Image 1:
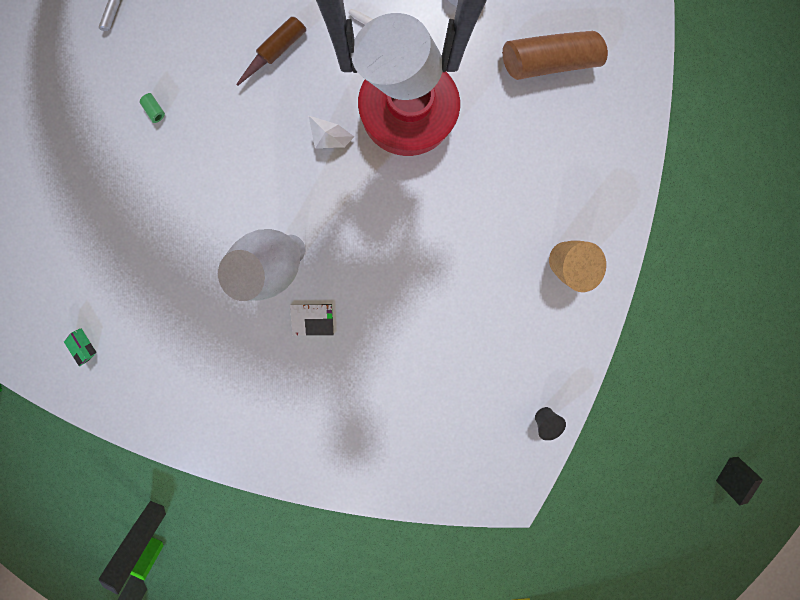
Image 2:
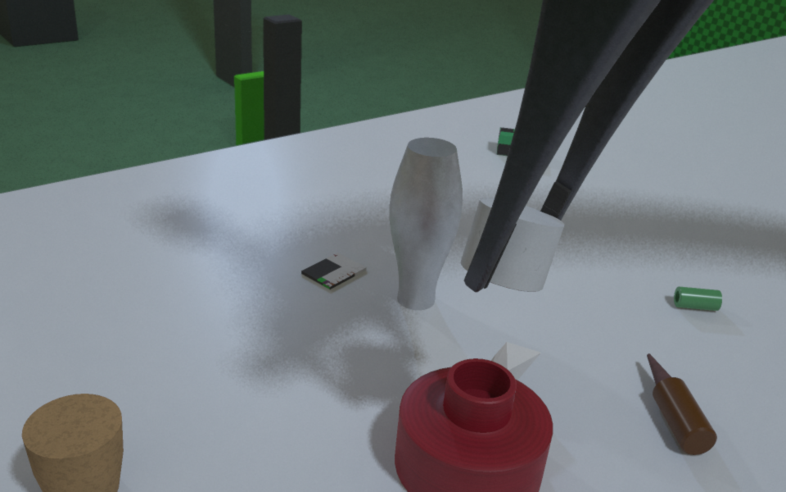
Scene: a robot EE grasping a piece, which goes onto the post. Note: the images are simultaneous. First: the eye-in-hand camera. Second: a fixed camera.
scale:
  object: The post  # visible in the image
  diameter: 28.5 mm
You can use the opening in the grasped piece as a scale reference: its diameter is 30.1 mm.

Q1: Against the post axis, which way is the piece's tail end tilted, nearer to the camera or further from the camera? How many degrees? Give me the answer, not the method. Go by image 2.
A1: Further, 16°
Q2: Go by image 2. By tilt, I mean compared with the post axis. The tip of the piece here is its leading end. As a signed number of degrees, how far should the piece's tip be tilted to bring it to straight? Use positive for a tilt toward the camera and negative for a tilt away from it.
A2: -16°
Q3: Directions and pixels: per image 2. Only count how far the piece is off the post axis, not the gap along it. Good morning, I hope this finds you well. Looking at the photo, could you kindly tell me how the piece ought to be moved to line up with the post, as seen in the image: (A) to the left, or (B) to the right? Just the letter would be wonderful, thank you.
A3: A
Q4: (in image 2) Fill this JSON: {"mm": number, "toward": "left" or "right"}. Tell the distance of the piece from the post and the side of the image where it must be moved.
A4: {"mm": 0.8, "toward": "left"}
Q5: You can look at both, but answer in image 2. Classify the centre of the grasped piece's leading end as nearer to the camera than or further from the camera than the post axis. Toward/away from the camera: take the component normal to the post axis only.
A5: Further
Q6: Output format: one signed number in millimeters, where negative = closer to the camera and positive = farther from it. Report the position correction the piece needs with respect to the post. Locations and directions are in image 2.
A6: -3.6
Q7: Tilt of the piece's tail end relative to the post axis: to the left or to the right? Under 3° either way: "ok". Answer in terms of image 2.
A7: Right
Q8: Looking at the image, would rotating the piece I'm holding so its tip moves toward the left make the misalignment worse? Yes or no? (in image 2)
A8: Yes
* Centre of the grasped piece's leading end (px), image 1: (407, 67)
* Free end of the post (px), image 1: (410, 93)
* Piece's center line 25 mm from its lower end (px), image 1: (390, 47)
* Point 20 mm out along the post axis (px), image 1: (412, 83)
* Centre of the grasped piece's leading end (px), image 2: (501, 274)
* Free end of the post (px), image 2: (481, 379)
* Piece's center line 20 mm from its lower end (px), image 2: (517, 225)
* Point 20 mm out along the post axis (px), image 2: (488, 339)
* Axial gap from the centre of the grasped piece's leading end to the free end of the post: 48.0 mm
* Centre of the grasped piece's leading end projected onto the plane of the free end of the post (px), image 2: (484, 374)
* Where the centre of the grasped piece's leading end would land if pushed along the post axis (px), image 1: (404, 95)
